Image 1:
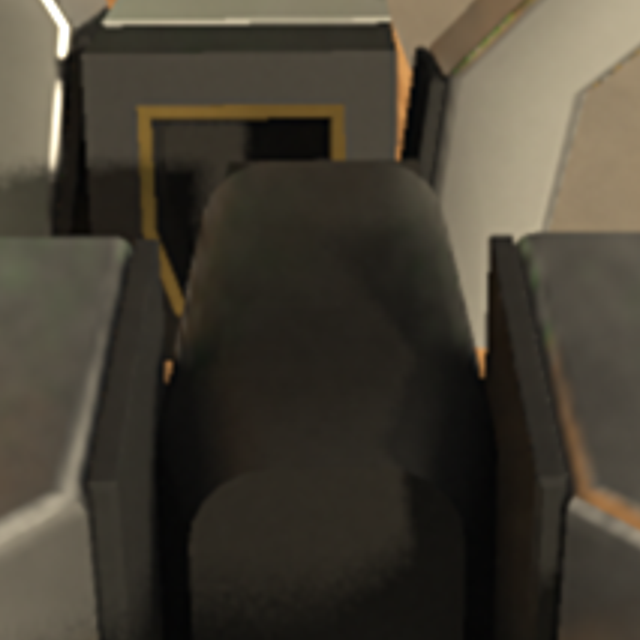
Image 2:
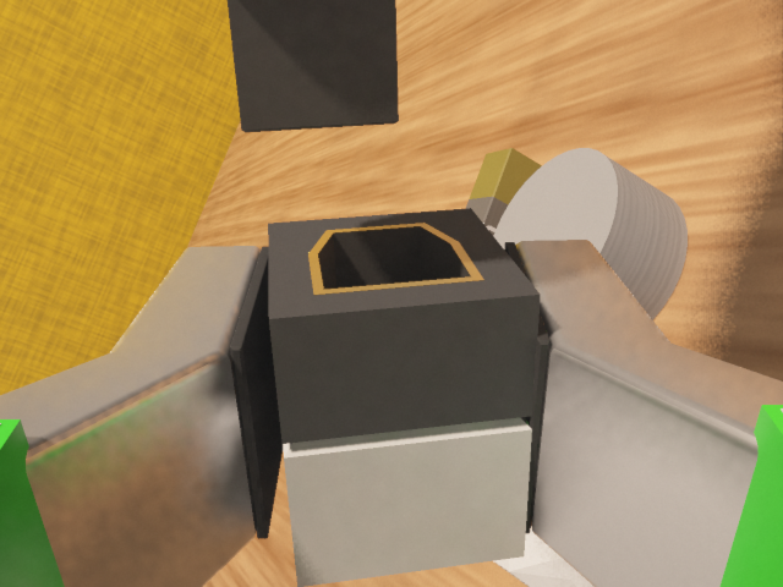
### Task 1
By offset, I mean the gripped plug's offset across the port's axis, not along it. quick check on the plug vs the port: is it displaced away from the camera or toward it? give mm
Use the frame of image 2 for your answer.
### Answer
toward the camera, 1.2 mm
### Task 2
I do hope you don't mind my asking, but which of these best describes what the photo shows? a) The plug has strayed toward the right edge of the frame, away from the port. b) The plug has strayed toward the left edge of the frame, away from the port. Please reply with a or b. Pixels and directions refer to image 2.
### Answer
b
